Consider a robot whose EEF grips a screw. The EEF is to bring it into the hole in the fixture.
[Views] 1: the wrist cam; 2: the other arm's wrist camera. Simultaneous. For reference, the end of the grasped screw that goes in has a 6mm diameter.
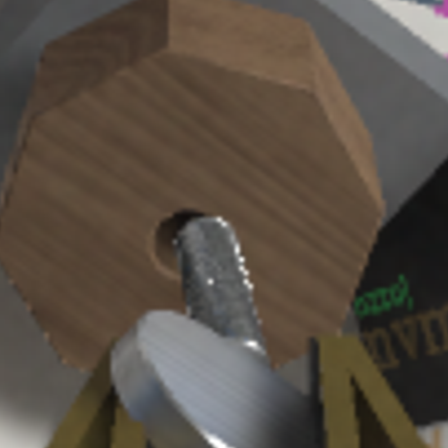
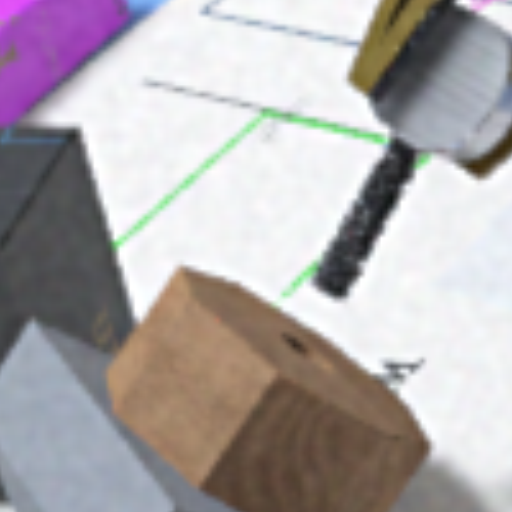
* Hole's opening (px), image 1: [188, 245]
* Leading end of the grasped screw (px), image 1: [205, 243]
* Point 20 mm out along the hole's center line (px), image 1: [188, 361]
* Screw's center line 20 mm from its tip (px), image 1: [233, 364]
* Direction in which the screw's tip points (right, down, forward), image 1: [-0.14, -0.26, 0.95]
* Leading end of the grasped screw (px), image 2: [326, 292]
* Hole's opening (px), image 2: [308, 352]
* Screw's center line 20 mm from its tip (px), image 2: [406, 147]
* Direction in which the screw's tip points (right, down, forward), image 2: [-0.50, 0.86, 0.13]
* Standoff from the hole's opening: 8.0 mm
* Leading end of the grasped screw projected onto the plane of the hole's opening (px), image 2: [288, 346]
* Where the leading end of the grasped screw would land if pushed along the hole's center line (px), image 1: [205, 201]
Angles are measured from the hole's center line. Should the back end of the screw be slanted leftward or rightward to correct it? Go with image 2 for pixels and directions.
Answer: It should be slanted rightward.
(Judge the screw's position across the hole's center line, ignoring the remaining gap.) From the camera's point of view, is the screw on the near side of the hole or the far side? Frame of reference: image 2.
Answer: The near side.
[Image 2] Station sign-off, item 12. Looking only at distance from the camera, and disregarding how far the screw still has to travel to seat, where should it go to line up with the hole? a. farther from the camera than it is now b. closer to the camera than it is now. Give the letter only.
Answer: a
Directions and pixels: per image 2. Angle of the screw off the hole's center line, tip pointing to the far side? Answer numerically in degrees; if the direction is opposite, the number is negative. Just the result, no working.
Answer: -1
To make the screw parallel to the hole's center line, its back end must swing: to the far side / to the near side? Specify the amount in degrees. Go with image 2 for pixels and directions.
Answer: 1 degree to the near side
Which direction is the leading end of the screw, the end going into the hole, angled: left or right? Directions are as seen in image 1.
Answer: left
